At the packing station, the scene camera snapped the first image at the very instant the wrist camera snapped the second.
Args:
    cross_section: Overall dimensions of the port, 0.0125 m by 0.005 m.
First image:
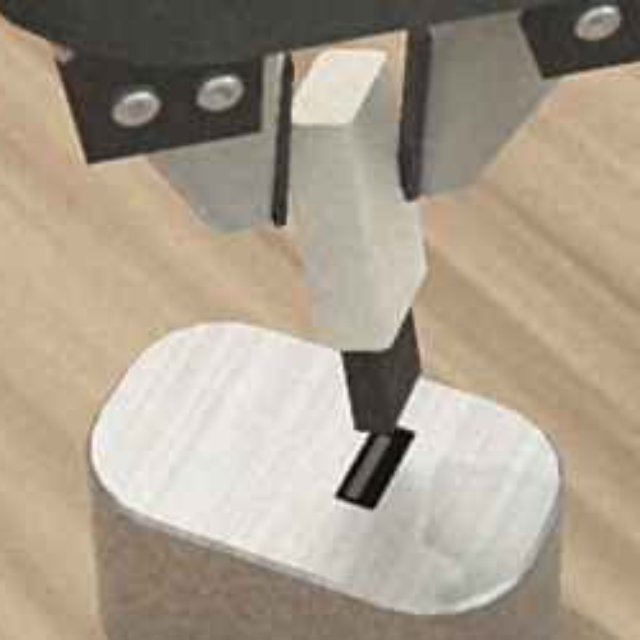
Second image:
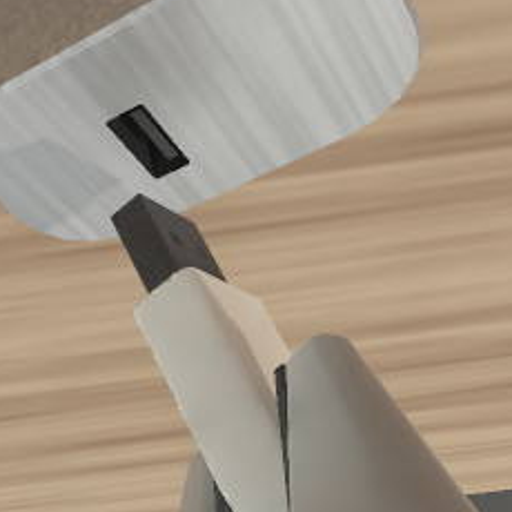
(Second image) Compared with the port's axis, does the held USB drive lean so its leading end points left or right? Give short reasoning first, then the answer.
Leading end at [153, 219]
30 mm back along its center line: [271, 443]
If it were straight, that would be at [192, 458]
The difference has a component of 81.4 px right
At about 10.14 px/mm, that's 81.4 / 10.14 = 8.0 mm
Its tail end leans asin(8.0 / 30) = 15° that way, so its leading end points left
Final answer: Left

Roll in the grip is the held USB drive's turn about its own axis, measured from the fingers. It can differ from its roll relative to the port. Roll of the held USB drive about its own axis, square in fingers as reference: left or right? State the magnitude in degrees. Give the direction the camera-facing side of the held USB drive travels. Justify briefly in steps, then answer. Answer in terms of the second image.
Across its leading end, its midline runs from [138, 231] to [168, 207]
Square in the fingers, that would run from [146, 232] to [160, 206]
So it's rolled about 32° right
Final answer: 32° right

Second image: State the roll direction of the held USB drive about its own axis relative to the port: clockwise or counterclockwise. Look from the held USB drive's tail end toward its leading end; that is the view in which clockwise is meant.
Counterclockwise

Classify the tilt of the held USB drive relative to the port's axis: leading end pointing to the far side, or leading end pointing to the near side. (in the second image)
Near side

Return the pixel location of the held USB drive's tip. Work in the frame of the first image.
[388, 401]

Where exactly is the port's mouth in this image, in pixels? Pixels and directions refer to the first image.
[375, 464]

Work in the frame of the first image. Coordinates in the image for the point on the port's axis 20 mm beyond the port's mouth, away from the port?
[374, 341]

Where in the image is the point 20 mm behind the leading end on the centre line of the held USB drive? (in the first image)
[362, 246]

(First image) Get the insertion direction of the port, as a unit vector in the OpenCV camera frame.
[0.05, 0.73, 0.69]

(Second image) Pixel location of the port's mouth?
[149, 143]

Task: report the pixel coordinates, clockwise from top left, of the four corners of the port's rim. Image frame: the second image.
[103, 122], [141, 103], [191, 163], [155, 180]

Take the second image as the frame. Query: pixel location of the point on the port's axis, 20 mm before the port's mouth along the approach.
[172, 282]

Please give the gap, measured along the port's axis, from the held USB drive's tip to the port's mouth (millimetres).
10.3

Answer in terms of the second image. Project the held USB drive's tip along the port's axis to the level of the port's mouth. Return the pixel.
[141, 151]

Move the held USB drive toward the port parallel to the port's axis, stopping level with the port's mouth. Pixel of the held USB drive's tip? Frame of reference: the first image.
[388, 464]
